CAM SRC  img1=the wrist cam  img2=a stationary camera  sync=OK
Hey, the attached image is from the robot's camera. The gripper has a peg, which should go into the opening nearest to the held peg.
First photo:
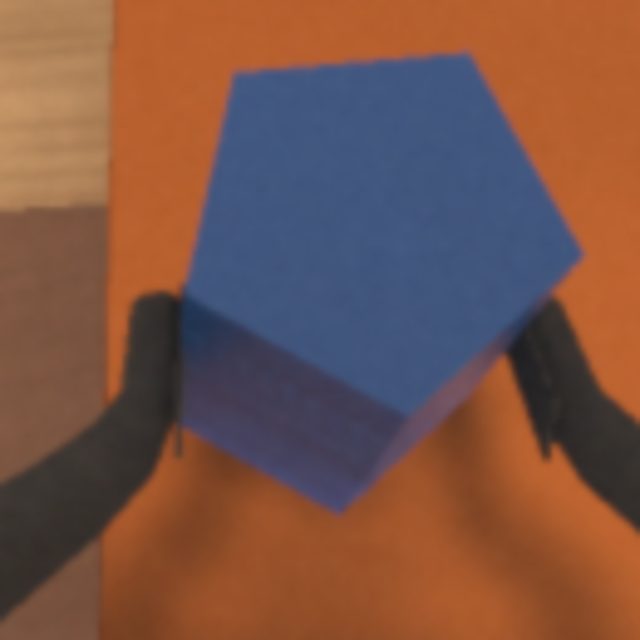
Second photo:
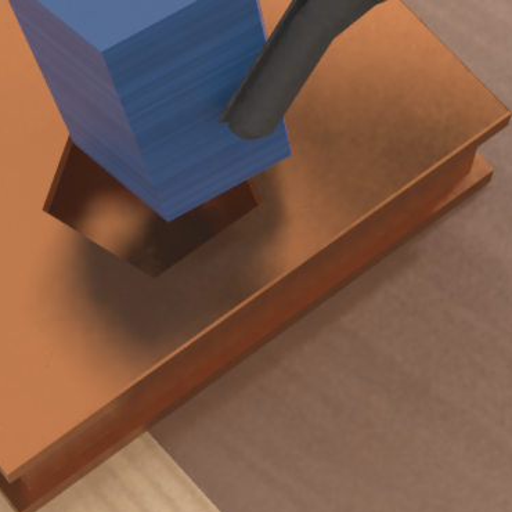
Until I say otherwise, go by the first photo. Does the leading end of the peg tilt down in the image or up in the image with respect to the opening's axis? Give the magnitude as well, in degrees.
7 degrees down

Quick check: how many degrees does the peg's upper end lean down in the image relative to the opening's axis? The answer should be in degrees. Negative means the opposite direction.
-7

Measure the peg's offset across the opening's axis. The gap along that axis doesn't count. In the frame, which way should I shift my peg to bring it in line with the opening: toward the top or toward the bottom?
top

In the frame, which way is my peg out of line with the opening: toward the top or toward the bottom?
bottom

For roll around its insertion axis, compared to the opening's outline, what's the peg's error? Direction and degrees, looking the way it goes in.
Clockwise 11°

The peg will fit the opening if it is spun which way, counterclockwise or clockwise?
counterclockwise

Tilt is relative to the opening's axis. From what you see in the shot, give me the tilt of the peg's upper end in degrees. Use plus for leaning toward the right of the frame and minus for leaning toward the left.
5°

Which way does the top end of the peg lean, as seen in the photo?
Right

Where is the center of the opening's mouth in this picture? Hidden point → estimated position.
(313, 317)

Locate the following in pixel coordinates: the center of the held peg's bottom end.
(318, 366)

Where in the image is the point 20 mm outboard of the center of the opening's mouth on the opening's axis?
(315, 283)

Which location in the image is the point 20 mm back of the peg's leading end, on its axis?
(339, 311)

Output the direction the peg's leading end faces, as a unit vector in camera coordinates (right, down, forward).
[-0.03, 0.31, 0.95]

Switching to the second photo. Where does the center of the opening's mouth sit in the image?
(151, 174)

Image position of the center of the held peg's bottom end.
(186, 117)

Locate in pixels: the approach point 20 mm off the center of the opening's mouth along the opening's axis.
(147, 105)

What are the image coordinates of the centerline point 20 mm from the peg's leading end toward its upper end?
(162, 44)

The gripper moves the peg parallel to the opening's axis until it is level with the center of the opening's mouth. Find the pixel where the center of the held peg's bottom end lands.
(187, 146)

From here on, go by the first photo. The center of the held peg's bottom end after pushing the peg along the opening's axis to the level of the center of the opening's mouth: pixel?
(317, 376)

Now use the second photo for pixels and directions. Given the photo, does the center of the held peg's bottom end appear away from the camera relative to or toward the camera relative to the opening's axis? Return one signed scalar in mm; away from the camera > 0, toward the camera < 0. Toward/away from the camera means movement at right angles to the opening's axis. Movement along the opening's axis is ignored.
4.7
